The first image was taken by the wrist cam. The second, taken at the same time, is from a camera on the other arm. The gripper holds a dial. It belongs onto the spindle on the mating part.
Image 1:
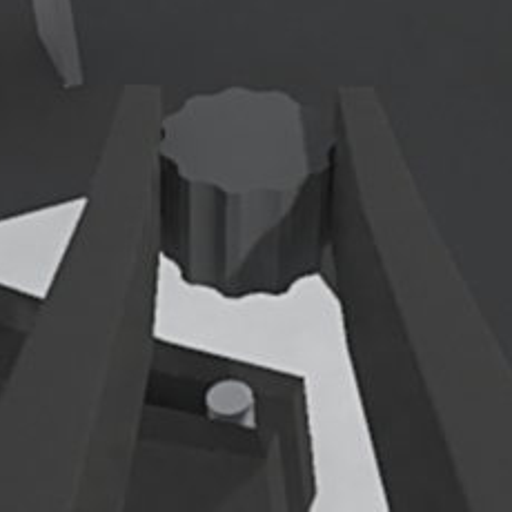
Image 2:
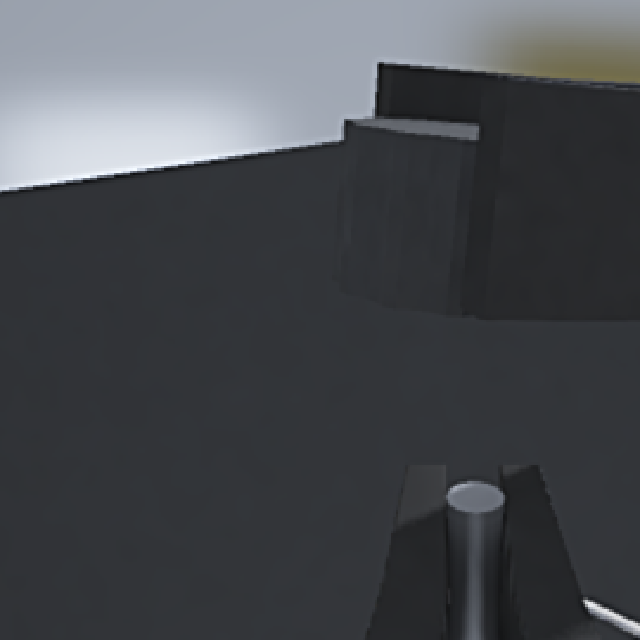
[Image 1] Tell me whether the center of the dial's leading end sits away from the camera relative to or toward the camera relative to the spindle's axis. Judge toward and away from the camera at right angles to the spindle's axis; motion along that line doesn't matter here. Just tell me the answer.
away

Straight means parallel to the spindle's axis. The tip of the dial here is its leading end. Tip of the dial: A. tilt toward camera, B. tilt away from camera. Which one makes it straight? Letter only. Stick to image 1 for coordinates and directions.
A

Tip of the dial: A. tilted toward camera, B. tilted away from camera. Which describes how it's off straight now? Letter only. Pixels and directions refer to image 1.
B

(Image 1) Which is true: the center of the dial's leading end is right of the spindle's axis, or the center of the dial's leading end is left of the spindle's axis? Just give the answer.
right

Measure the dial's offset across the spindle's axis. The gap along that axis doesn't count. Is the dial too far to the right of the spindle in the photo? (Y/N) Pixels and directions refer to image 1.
Y

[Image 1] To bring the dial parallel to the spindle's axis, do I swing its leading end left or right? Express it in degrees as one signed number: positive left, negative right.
-5

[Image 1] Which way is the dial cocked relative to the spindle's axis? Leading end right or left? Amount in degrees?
5 degrees left
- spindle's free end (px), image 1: (229, 397)
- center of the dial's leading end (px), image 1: (244, 237)
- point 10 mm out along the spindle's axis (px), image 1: (223, 334)
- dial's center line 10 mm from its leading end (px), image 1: (245, 174)
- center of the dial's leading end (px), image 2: (440, 289)
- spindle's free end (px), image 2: (475, 497)
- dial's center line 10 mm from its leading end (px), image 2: (450, 189)
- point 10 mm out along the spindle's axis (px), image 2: (476, 413)
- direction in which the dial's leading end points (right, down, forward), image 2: [-0.10, 0.96, 0.26]
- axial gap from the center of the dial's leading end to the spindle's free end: 22.7 mm
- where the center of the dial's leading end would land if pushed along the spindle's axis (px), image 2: (440, 485)
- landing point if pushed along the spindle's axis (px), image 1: (256, 382)

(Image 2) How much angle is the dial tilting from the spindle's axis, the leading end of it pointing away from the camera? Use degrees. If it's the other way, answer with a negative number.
-8

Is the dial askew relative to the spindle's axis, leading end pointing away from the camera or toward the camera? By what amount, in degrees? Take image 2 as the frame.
8 degrees toward
